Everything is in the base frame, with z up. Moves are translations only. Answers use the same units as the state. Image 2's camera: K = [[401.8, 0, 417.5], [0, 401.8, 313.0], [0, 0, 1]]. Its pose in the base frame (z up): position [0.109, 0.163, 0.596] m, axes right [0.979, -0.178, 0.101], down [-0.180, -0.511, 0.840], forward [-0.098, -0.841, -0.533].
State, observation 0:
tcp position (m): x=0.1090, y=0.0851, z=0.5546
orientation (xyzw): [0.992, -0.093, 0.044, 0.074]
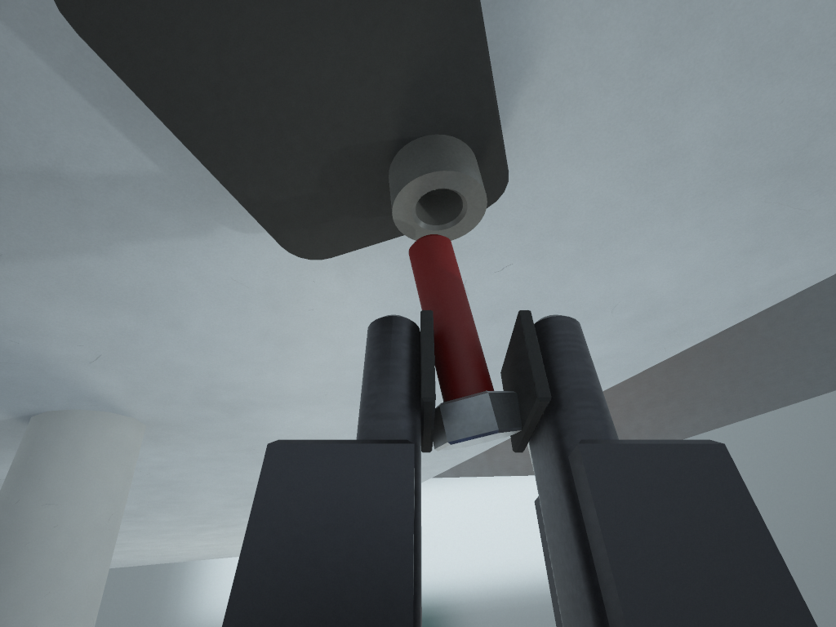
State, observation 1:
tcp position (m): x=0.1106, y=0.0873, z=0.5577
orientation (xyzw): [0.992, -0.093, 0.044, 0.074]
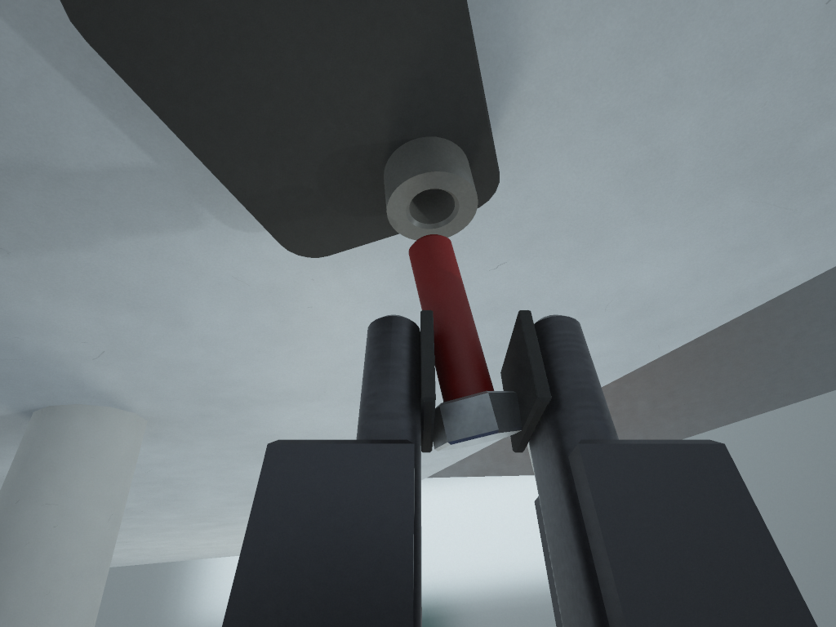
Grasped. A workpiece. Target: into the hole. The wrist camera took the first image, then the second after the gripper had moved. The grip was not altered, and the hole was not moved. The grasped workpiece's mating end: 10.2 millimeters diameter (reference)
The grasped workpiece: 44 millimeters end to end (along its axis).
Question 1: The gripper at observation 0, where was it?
x=0.1090, y=0.0851, z=0.5546
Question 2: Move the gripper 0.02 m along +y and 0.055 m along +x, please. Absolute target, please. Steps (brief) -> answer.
Now at x=0.1106, y=0.0873, z=0.5577
Move by x=0.0550, y=0.0200, z=0.0000
x: 0.1106 + 0.0550 = 0.1656
y: 0.0873 + 0.0200 = 0.1073
z: 0.5577 + 0.0000 = 0.5577
Final answer: x=0.1656, y=0.1073, z=0.5577
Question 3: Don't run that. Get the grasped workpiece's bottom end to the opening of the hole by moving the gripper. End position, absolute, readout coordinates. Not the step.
x=0.1128, y=0.0897, z=0.5495
